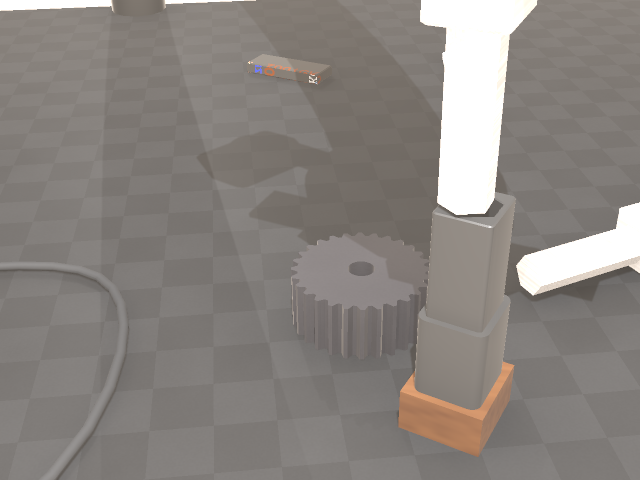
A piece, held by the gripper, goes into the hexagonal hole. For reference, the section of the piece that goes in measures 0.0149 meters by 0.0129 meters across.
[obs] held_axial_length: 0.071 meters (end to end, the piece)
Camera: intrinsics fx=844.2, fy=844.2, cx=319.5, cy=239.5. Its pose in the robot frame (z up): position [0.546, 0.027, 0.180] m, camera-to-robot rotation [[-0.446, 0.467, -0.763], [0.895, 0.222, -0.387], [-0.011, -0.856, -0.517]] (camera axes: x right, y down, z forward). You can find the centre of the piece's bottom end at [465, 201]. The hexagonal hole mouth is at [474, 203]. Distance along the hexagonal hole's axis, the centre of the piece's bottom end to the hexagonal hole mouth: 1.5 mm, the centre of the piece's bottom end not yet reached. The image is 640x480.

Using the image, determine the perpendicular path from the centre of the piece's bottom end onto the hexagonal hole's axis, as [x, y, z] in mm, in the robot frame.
[-2.3, 1.9, 0.0]
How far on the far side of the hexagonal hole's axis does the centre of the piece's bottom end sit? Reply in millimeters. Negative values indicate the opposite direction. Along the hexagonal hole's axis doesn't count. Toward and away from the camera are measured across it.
-1.7
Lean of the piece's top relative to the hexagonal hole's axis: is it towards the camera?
Yes
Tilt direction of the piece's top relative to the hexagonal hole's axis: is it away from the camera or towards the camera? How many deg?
2° towards
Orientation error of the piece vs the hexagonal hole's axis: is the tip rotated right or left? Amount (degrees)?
1° right
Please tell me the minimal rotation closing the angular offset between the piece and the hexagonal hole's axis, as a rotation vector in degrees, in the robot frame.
[0, -2, 0]
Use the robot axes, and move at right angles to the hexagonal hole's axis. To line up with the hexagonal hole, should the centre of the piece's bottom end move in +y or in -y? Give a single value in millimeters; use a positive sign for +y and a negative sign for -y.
1.9
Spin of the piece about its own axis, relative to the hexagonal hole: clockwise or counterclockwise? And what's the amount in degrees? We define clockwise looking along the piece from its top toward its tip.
3° counterclockwise
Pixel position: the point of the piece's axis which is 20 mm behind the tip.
[470, 131]
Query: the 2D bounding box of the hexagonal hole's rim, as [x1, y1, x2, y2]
[447, 192, 502, 216]
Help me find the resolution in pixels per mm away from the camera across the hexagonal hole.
1.8
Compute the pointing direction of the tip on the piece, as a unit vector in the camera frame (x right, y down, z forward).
[0.03, 0.84, 0.54]
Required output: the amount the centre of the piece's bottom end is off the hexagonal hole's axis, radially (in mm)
2.9
